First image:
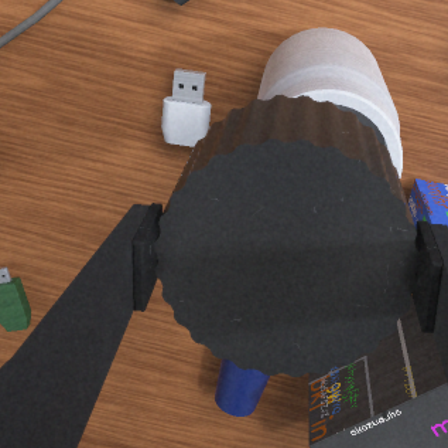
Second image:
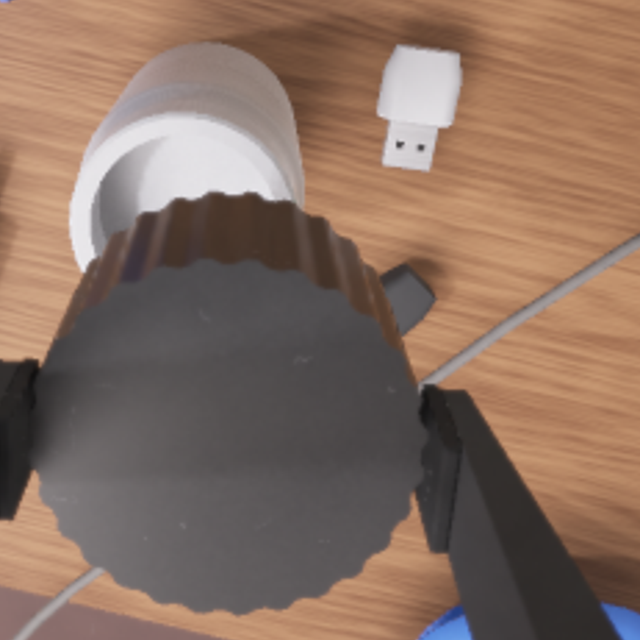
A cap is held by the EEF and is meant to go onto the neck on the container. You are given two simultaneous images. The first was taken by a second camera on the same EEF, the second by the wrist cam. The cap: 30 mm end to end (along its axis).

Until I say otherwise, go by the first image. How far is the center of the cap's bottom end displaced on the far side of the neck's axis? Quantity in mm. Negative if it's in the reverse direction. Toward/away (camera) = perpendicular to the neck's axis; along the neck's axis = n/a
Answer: -7

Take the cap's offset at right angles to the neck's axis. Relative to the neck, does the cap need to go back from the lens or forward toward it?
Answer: Back from the lens, 7 mm.

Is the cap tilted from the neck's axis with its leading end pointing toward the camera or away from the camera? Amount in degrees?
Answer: away, 0.5°

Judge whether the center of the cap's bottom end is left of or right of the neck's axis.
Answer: left

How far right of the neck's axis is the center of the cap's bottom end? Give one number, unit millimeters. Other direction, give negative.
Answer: -9
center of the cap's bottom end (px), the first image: [289, 201]
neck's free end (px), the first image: [326, 163]
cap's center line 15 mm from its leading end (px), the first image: [287, 230]
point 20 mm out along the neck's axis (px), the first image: [328, 191]
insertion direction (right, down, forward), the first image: [0.08, -0.33, 0.94]
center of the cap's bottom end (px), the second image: [229, 350]
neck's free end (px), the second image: [183, 228]
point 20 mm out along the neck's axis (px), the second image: [175, 262]
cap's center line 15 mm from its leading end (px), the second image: [226, 394]
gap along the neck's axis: 41 mm
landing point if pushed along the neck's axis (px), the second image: [234, 262]
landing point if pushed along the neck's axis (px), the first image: [293, 141]
